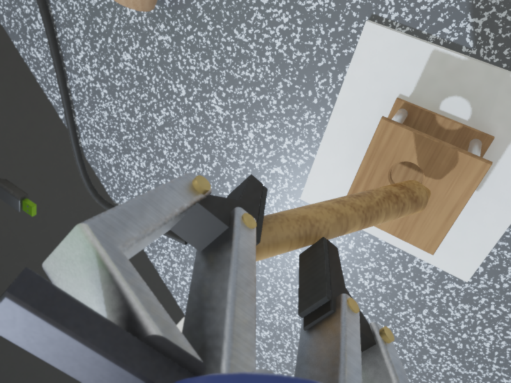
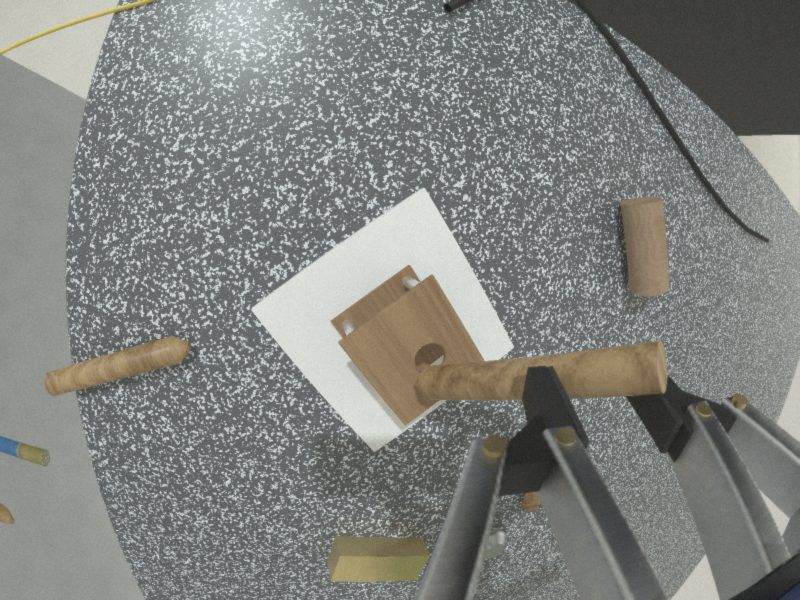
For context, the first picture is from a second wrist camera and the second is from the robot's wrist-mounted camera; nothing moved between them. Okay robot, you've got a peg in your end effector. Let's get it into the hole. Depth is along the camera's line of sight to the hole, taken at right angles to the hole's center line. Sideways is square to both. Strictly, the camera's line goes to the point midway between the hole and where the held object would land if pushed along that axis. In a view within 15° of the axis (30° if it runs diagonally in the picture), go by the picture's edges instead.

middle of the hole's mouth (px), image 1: (406, 177)
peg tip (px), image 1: (427, 192)
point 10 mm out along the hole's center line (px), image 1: (401, 186)
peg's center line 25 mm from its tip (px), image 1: (382, 204)
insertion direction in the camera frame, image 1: [0.45, -0.42, 0.79]
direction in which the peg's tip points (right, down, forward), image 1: [0.85, -0.18, 0.49]
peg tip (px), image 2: (418, 382)
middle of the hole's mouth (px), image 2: (430, 359)
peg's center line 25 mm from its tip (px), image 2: (465, 381)
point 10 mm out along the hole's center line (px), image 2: (439, 368)
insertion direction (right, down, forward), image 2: [-0.28, -0.22, 0.93]
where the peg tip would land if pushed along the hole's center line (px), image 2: (413, 375)
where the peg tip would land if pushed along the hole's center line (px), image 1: (429, 185)

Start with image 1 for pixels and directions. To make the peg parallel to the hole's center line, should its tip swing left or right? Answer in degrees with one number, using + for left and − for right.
32

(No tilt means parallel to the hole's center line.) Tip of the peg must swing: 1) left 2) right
1

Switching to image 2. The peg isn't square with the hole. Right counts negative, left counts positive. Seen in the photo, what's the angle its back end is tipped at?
-32°

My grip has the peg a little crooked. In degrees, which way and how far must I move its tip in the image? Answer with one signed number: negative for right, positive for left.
-32°
